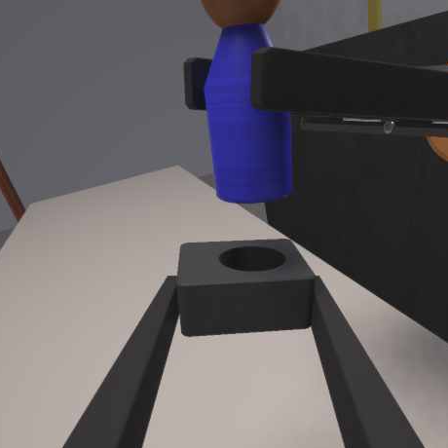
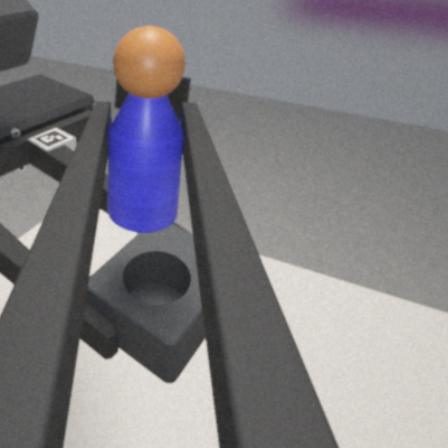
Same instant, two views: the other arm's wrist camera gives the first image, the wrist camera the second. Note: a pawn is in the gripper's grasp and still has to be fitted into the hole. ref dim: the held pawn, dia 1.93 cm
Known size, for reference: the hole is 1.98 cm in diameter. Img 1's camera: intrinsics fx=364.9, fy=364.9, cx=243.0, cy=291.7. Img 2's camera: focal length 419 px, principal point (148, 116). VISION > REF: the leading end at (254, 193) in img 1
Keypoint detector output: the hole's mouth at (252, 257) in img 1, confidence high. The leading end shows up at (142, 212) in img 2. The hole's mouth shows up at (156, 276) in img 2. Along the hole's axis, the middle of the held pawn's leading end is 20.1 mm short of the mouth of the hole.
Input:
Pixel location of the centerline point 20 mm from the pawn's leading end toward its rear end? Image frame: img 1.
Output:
(248, 106)
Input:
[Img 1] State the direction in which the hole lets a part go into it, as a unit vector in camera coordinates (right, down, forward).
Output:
[0.00, 0.89, 0.46]
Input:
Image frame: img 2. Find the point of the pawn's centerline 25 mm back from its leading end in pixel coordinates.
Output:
(146, 129)
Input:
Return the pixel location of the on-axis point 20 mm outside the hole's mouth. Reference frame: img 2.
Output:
(158, 222)
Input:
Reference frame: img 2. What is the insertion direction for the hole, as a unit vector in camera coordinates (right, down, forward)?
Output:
[-0.02, 0.89, 0.45]
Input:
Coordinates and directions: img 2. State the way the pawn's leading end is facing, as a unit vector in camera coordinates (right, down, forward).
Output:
[-0.04, 0.93, 0.37]
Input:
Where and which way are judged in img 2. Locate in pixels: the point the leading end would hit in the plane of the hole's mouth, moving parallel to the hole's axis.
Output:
(142, 265)
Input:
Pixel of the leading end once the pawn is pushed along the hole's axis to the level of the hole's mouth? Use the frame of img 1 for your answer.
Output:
(253, 265)
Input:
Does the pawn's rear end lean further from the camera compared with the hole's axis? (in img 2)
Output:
yes
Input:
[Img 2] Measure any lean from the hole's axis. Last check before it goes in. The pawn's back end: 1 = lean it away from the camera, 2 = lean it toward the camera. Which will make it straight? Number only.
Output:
2
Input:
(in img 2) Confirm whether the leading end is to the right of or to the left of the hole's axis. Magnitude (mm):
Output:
4.4 mm left
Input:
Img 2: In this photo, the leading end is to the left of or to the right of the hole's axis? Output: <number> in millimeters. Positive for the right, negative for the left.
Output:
-4.4
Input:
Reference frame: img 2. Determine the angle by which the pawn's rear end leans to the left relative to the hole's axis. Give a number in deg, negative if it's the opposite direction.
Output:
-1.4
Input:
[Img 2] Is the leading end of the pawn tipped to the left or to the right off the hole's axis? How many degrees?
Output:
1.4° left
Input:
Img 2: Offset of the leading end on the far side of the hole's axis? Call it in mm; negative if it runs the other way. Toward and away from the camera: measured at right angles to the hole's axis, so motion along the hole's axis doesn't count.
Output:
3.8
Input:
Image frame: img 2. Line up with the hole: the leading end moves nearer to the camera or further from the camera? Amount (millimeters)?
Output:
3.8 mm nearer
